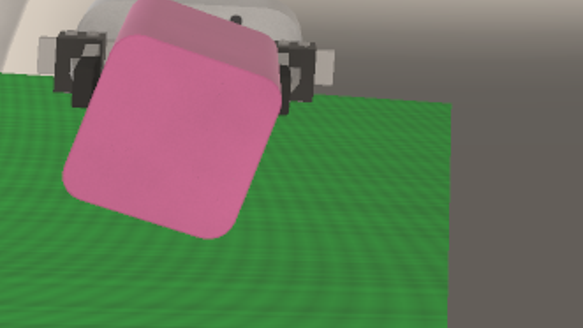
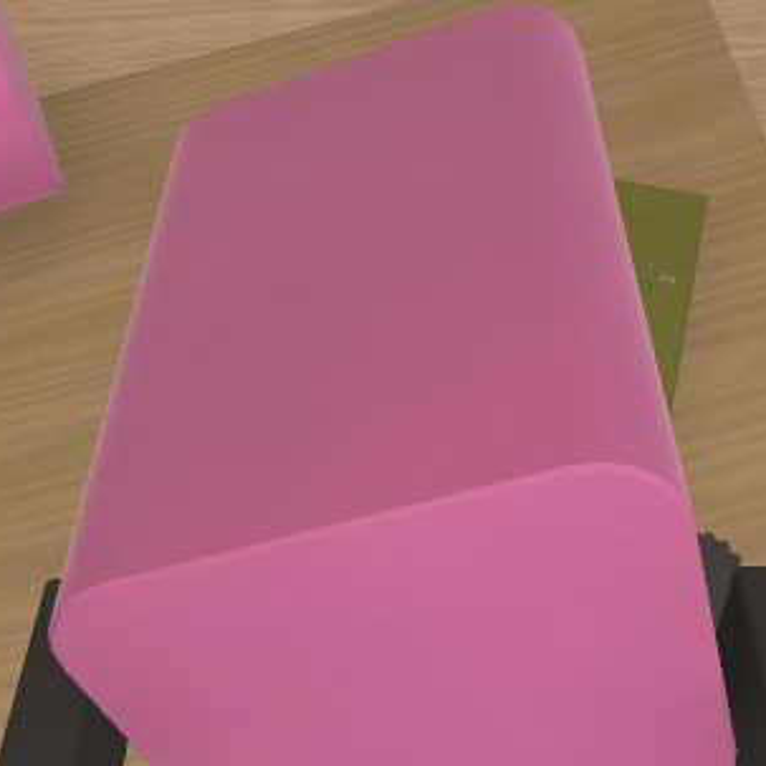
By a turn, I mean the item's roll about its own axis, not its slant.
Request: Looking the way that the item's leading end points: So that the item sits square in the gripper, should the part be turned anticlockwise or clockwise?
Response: clockwise

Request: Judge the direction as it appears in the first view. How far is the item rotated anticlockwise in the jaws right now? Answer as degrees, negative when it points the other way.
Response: -17.2

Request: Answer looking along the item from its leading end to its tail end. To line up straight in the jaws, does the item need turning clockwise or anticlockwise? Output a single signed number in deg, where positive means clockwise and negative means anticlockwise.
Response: -17.2

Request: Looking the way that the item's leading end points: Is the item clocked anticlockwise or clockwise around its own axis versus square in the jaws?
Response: anticlockwise
